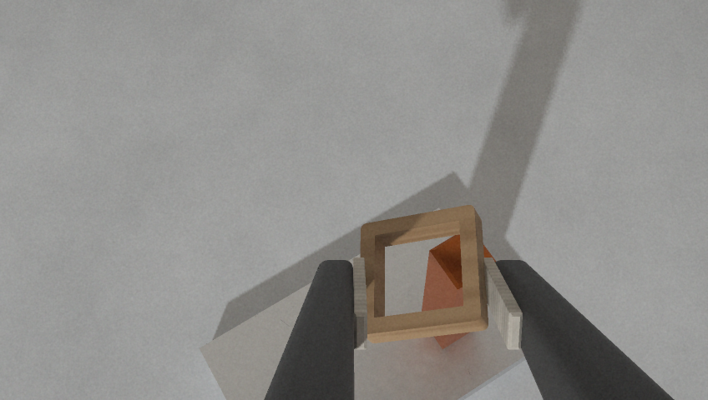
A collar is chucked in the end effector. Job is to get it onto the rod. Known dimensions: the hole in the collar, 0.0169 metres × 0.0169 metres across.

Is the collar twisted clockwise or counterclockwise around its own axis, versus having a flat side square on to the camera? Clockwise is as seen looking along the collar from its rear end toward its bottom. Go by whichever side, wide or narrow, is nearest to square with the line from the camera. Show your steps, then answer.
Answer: Across its bottom, its midline runs from (370, 288) to (485, 271)
Square to the camera, that would run from (380, 318) to (472, 240)
So it's rolled about 35° clockwise
Answer: clockwise

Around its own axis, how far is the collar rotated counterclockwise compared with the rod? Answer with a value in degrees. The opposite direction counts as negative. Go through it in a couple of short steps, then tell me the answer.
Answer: Across its bottom, its midline runs from (370, 288) to (485, 271)
Matched to the rod, that would run from (378, 316) to (474, 243)
So it's rolled about 32° clockwise
Answer: -32

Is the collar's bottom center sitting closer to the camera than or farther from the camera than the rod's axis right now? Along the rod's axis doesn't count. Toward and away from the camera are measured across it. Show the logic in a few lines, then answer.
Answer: Bottom at (426, 279), rod at (464, 256)
Gap along the axis ≈ 6.5 mm
Pushed straight on, it lands at (424, 290)
Its miss has a component of 41.8 px closer to the camera
Scale that way ≈ 4.71 px/mm
Offset = 41.8 / 4.71 = 8.9 mm
Answer: closer

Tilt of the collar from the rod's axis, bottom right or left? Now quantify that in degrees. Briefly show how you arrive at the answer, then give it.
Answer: Bottom at (426, 279)
10 mm back along its center line: (408, 258)
If it were straight, that would be at (428, 261)
The difference has a component of 20.7 px left
At about 5.62 px/mm, that's 20.7 / 5.62 = 3.7 mm
Its rear end leans asin(3.7 / 10) = 22° that way, so its bottom points right
Answer: 22° right

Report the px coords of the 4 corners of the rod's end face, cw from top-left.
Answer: (434, 250), (469, 229), (494, 262), (458, 284)

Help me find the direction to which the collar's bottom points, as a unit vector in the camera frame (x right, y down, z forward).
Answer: [0.40, 0.46, 0.79]

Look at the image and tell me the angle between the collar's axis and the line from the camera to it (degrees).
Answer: 30

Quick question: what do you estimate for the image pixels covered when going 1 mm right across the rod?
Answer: 5.0

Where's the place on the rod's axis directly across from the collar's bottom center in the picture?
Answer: (467, 244)
